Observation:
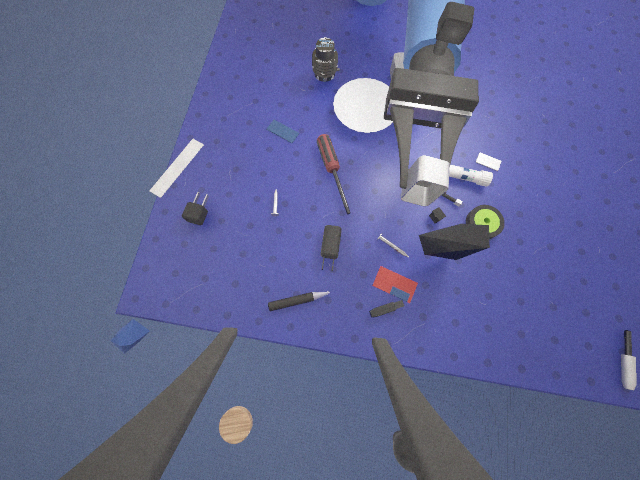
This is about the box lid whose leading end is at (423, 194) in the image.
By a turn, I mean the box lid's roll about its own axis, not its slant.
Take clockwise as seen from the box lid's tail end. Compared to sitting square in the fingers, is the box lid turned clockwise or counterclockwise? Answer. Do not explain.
counterclockwise

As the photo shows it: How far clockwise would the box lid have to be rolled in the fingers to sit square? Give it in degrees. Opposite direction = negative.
-10

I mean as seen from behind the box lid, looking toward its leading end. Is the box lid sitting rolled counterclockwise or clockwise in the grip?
counterclockwise
